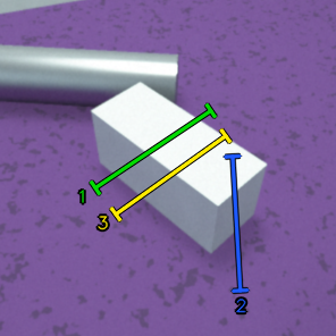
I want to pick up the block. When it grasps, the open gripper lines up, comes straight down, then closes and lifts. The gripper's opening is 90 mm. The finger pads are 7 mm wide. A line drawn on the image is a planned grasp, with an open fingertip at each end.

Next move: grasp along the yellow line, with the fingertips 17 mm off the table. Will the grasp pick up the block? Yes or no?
Yes
